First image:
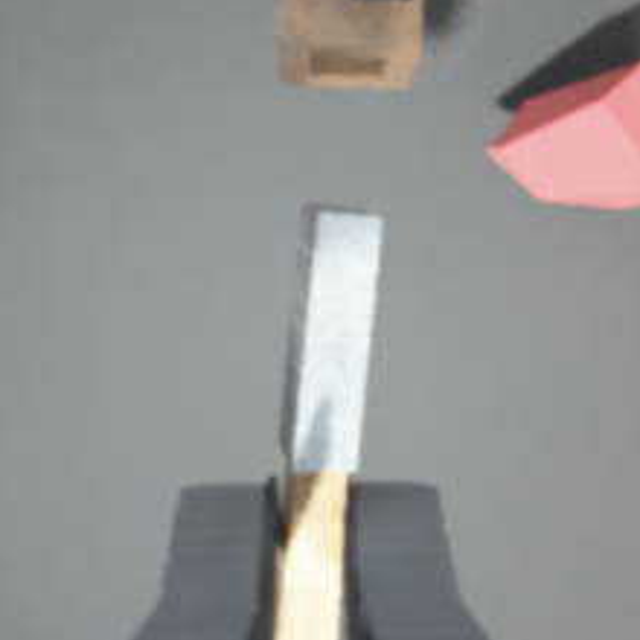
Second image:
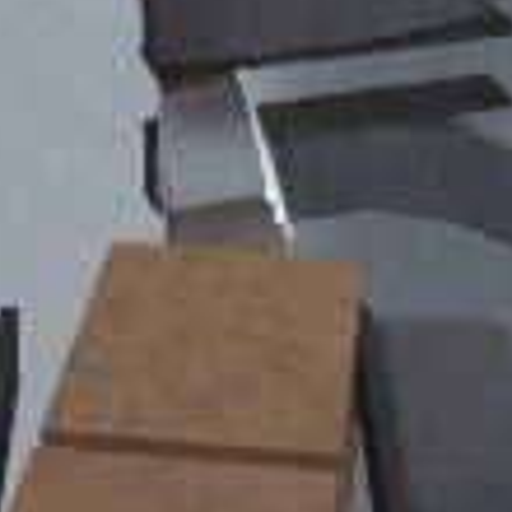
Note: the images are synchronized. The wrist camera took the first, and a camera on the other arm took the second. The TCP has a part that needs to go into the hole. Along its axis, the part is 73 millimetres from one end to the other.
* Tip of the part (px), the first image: (342,210)
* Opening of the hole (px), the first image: (345,68)
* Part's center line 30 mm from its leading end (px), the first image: (306,555)
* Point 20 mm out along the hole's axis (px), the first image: (338,305)
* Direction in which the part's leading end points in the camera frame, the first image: [0.10, -0.99, -0.05]
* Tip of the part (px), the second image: (227,238)
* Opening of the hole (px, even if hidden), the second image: (236,337)
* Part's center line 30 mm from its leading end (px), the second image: (200,82)
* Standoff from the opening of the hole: 11.9 mm
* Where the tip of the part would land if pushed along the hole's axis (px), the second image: (202,333)
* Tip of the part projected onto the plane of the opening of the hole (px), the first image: (346,73)
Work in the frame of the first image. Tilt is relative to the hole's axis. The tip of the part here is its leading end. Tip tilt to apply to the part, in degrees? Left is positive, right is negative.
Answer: +4°
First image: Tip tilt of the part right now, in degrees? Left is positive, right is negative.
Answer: -4°
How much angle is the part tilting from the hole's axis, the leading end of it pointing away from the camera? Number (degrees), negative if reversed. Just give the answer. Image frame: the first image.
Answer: -11
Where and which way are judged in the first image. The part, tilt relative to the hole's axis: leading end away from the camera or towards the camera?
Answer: Towards
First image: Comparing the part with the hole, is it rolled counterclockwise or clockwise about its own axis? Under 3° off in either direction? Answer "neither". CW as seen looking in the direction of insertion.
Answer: Clockwise
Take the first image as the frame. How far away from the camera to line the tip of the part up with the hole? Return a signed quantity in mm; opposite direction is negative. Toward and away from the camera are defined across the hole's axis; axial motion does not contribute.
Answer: -2.0
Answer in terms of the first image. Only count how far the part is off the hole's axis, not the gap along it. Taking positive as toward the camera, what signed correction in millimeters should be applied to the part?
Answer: +2.0 mm
